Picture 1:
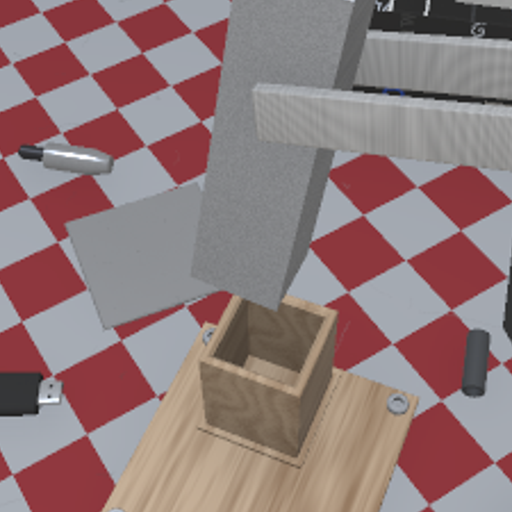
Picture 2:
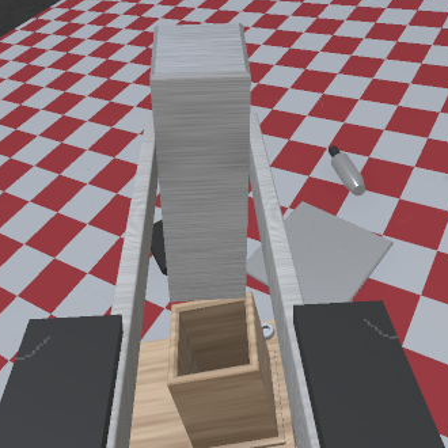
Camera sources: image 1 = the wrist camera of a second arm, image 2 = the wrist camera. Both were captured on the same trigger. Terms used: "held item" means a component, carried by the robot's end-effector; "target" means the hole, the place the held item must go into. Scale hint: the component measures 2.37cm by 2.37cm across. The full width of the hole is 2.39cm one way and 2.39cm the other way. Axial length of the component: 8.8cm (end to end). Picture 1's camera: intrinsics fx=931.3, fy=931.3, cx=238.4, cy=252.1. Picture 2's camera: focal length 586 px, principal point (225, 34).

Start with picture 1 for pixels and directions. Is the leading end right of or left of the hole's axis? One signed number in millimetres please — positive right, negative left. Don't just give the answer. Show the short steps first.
Leading end at (249, 268), hole at (269, 334)
Gap along the axis ≈ 22.7 mm
Pushed straight in, it lands at (251, 316)
Its miss has a component of 18.3 px left
Scale that way ≈ 3.6 px/mm
Offset = 18.3 / 3.6 = 5.1 mm
Answer: -5.1

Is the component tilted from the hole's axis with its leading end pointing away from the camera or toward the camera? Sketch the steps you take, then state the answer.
If it were straight, the component would be seen about 37° from end-on
It's seen about 46° from end-on
Its upper end leans 46 - 37 = 9° away from the camera, so its leading end points toward the camera
Answer: Toward

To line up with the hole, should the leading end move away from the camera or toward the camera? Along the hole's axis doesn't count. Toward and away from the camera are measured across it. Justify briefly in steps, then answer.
Picture 1: leading end at (249, 268), hole at (269, 334)
Picture 2: leading end at (206, 269), hole at (211, 334)
Let g be the gap along the axis, d the offset away from picture 1's camera, and s the offset to the right in picture 1
s ≈ -5.1 mm
In picture 1 it looks 17.2 mm out along the axis: 0.54 g + 0.84 d + 0.02 s = 17.2
In picture 2 it looks 5.2 mm across the axis (right is positive): 0.99 d + 0.14 s = 5.2
Solving: g = 22.7 mm, d = 6.0 mm
Answer: Toward

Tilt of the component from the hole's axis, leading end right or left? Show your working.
Leading end at (249, 268)
50 mm back along its center line: (283, 111)
If it were straight, that would be at (245, 130)
The difference has a component of 38.0 px right
At about 4.53 px/mm, that's 38.0 / 4.53 = 8.4 mm
Its upper end leans asin(8.4 / 50) = 10° that way, so its leading end points left
Answer: Left

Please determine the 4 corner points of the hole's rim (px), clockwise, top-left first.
(247, 288), (325, 315), (294, 384), (212, 354)

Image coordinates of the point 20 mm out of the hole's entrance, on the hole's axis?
(269, 292)

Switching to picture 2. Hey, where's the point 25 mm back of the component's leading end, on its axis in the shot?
(205, 217)

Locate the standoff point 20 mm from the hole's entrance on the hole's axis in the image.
(198, 294)

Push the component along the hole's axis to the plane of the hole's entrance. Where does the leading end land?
(221, 314)
